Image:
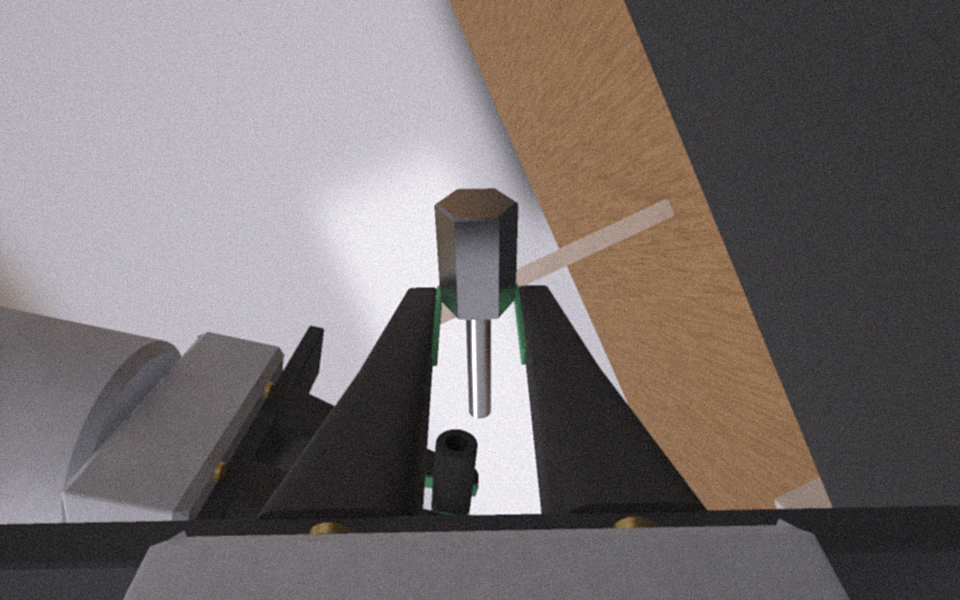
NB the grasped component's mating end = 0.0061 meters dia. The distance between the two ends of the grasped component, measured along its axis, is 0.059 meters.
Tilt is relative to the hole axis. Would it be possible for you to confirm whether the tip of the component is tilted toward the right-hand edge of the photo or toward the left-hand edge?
It is tilted toward the right-hand edge.

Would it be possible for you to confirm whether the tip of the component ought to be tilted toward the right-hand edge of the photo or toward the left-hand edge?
It ought to be tilted toward the left-hand edge.

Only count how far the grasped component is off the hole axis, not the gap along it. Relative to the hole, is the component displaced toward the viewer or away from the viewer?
Toward the viewer

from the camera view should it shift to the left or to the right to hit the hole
to the left

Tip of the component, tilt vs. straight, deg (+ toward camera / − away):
-6°

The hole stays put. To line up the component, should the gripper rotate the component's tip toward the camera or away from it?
Rotate the tip 6° toward the camera.

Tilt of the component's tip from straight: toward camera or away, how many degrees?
Away, 6°
